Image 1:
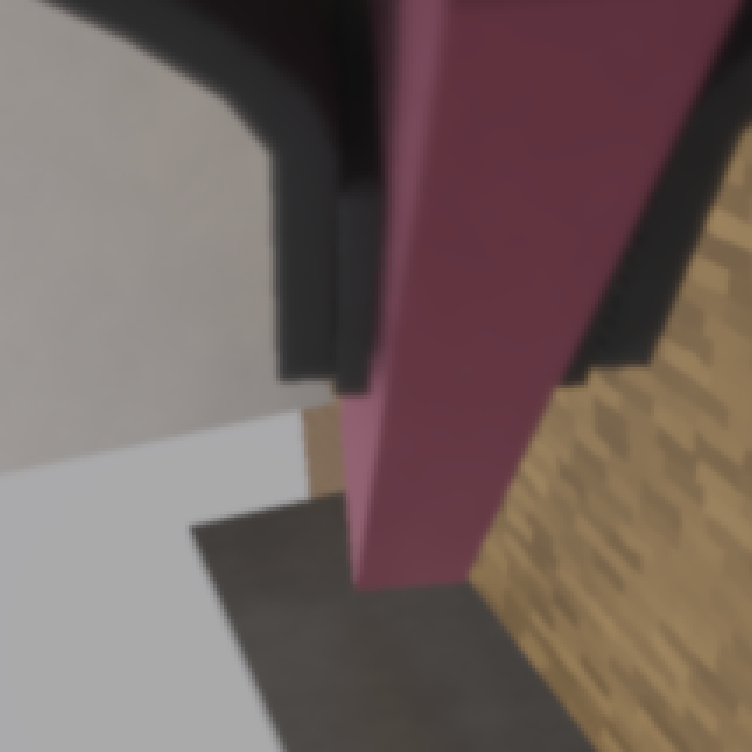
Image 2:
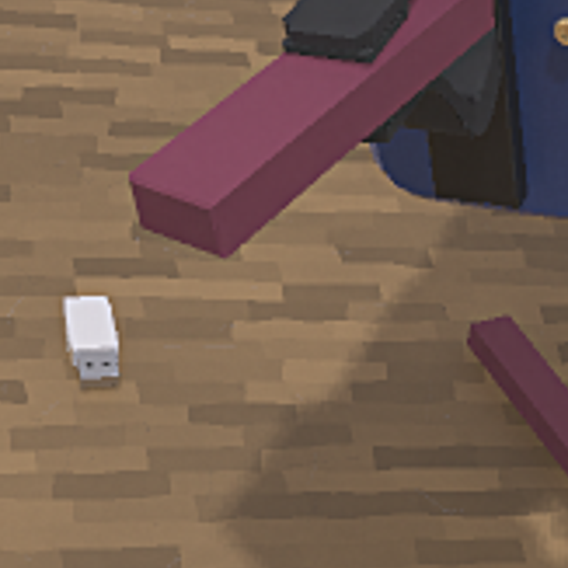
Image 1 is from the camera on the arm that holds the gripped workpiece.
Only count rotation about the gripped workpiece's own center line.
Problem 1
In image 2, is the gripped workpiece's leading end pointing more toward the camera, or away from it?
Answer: toward
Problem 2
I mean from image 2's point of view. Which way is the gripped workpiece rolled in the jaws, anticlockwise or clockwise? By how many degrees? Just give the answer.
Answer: clockwise, 2.3 degrees
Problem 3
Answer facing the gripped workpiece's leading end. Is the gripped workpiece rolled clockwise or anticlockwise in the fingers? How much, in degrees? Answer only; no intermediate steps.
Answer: clockwise, 2.3 degrees
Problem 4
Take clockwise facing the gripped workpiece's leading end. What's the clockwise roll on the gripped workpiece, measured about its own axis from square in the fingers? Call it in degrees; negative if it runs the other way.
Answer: 2.3
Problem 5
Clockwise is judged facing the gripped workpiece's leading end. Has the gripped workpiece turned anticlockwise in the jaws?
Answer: no
